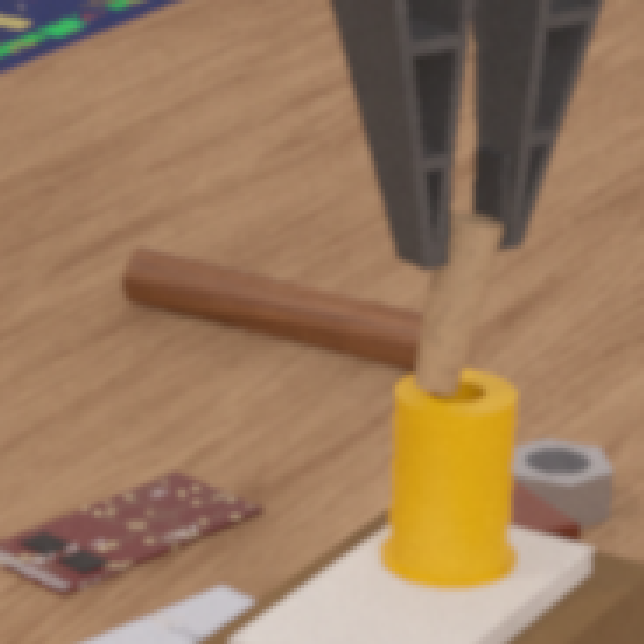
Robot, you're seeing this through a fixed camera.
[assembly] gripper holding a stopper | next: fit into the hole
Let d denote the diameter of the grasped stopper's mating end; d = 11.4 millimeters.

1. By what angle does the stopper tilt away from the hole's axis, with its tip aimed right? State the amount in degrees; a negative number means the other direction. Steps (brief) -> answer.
Tip at (435, 387)
30 mm back along its center line: (468, 243)
If it were straight, that would be at (441, 246)
The difference has a component of 27.0 px right
At about 5.08 px/mm, that's 27.0 / 5.08 = 5.3 mm
Its top leans asin(5.3 / 30) = 10° that way, so its tip points left
=> -10

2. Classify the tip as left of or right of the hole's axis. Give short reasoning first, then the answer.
Tip at (435, 387), hole at (456, 391)
Gap along the axis ≈ 1.2 mm
Pushed straight in, it lands at (434, 392)
Its miss has a component of 21.6 px left
Scale that way ≈ 4.98 px/mm
Offset = 21.6 / 4.98 = 4.3 mm
=> left
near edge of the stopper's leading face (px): (435, 392)
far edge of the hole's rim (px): (456, 380)
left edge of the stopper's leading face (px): (414, 382)
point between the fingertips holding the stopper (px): (460, 252)
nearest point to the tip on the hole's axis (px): (456, 386)
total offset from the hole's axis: 4.5 mm
